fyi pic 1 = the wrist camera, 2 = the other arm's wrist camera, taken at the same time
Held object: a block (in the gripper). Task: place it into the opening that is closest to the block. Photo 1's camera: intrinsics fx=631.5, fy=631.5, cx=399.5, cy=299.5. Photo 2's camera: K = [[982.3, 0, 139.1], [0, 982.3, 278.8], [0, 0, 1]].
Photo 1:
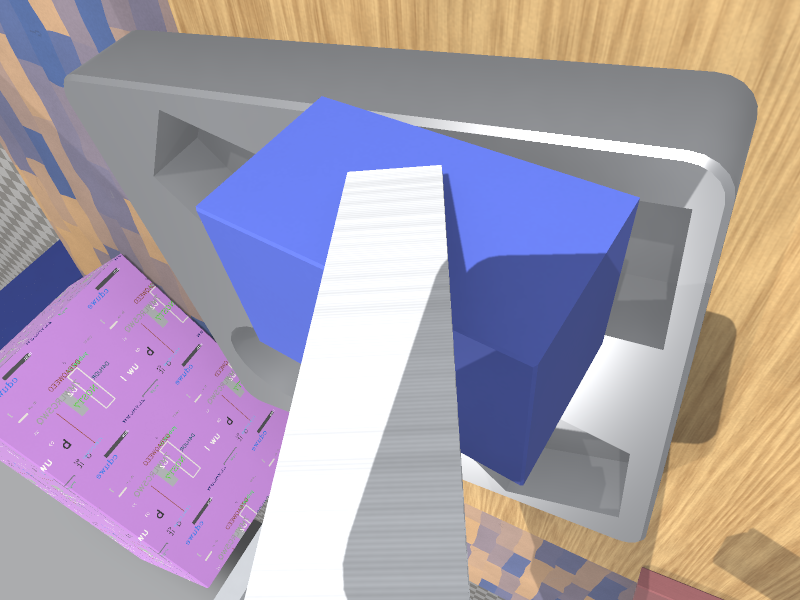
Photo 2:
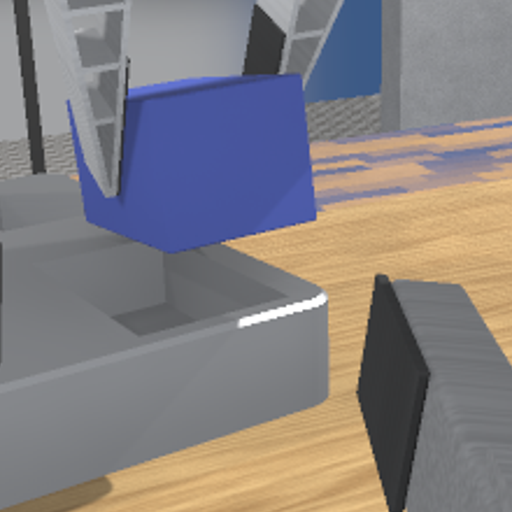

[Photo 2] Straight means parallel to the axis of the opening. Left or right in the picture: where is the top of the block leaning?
Left

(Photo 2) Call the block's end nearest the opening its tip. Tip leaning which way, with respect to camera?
Toward the camera.

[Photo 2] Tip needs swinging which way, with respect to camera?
Away from the camera.

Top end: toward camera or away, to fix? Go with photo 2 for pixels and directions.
toward

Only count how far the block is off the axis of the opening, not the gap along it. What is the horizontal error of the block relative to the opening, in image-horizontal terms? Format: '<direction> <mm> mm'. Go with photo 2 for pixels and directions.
right 10.8 mm

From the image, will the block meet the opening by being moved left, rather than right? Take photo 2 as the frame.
Yes

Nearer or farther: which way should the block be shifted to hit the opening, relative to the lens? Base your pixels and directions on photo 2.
Nearer

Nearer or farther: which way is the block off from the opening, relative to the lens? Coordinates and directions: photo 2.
Farther
